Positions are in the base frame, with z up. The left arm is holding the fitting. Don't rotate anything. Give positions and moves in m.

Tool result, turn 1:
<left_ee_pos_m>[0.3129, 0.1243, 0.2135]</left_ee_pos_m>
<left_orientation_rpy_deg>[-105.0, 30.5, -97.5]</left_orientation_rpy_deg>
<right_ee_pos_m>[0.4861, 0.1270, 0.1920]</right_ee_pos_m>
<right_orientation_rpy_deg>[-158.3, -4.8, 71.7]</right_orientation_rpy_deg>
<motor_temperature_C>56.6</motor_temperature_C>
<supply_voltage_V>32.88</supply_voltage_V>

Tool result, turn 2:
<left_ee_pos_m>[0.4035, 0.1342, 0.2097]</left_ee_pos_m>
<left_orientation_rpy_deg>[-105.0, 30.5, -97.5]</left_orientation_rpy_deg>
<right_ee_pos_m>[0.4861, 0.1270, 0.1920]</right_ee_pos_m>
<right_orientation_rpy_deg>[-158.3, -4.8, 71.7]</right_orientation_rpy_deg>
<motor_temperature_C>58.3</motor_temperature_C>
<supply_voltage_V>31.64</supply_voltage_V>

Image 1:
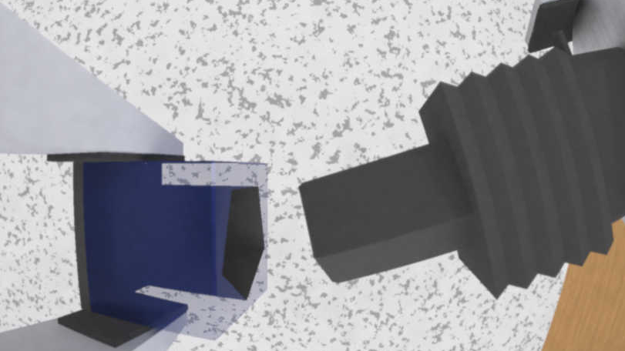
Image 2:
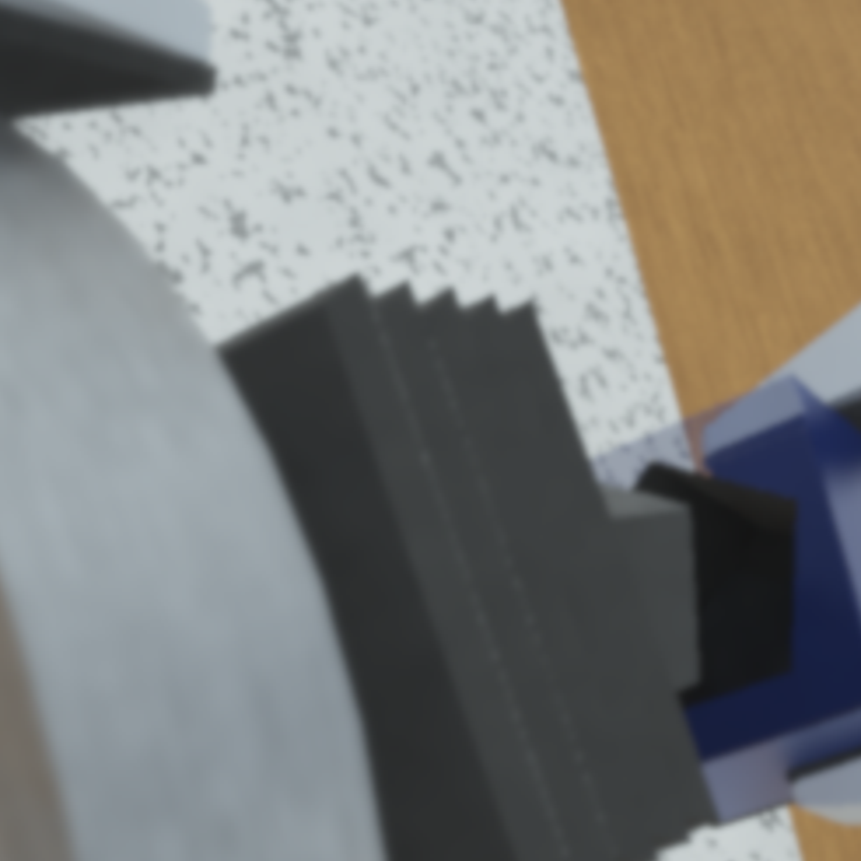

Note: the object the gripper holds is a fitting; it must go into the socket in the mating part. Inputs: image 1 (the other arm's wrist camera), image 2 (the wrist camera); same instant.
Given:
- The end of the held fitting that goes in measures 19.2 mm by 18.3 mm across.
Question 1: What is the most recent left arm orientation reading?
[-105.0, 30.5, -97.5]

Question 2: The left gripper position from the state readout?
[0.4035, 0.1342, 0.2097]
